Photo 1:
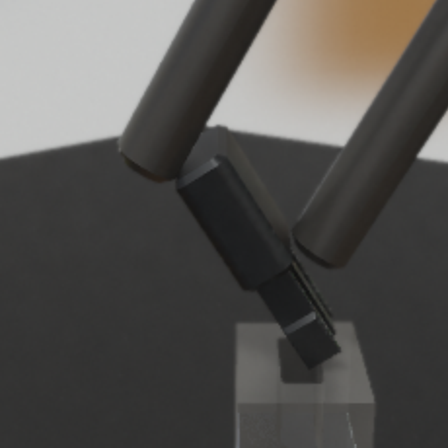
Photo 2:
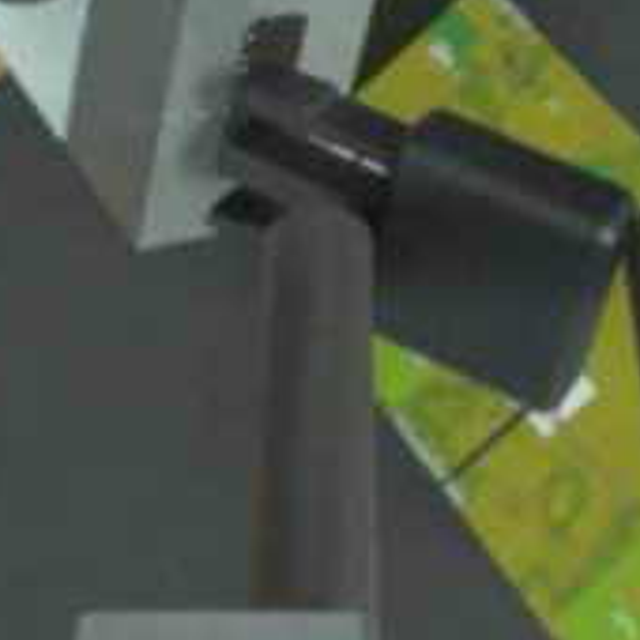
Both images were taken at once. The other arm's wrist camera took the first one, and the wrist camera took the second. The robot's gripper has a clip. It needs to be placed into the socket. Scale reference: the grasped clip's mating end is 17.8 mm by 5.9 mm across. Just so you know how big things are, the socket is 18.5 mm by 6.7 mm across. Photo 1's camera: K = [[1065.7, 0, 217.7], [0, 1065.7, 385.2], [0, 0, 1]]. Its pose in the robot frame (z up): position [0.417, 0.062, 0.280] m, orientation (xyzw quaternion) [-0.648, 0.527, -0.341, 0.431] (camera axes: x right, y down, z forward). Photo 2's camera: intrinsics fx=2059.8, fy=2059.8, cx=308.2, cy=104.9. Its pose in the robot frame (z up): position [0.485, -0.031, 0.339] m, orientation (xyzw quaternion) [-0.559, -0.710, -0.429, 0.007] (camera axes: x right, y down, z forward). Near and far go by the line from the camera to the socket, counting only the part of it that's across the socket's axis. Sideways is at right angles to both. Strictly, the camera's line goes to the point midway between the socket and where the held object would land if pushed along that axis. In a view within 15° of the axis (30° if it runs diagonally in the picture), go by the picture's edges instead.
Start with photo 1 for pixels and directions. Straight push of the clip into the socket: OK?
No. Tilt the clip's back end 32° right and 5° away from the camera, pivoting on its leading end. Move the clip 3 mm left and 3 mm towards the camera. Then guide it straight in.

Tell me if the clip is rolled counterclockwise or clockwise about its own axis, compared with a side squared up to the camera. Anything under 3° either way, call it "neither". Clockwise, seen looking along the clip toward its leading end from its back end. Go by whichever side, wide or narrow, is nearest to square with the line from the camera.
clockwise

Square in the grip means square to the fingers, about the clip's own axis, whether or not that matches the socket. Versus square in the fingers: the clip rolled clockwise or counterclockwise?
clockwise
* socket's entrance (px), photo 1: (299, 359)
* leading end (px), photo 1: (321, 339)
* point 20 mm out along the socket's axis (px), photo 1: (303, 239)
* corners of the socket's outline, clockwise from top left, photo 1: (276, 337), (316, 337), (325, 383), (281, 383)
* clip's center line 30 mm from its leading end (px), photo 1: (222, 187)
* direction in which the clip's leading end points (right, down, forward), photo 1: [0.54, 0.76, 0.38]
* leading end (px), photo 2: (233, 142)
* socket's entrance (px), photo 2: (260, 97)
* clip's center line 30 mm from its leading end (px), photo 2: (528, 278)
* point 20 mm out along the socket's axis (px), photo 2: (371, 231)
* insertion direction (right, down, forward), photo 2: [-0.49, -0.58, 0.65]
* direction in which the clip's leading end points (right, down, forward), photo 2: [-0.87, -0.39, 0.30]
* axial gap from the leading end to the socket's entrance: 2 mm
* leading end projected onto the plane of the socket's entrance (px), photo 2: (222, 128)
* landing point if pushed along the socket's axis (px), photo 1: (320, 352)
